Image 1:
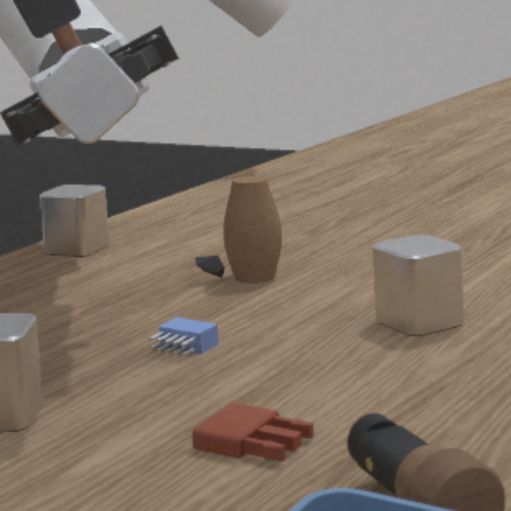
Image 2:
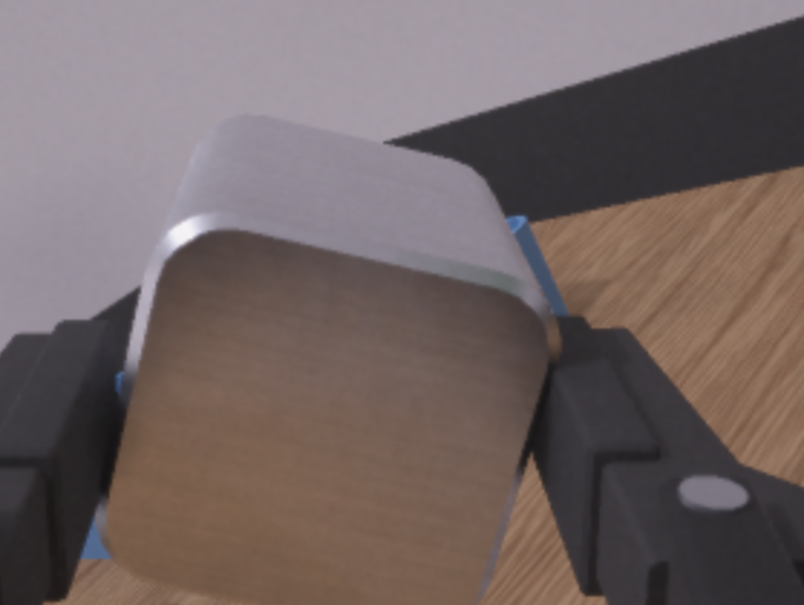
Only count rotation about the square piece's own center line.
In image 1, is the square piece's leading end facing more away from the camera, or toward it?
toward
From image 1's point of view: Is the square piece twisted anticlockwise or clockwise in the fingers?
anticlockwise
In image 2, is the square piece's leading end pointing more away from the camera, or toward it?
away
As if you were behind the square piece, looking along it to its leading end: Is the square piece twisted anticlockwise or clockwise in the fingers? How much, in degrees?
clockwise, 14 degrees
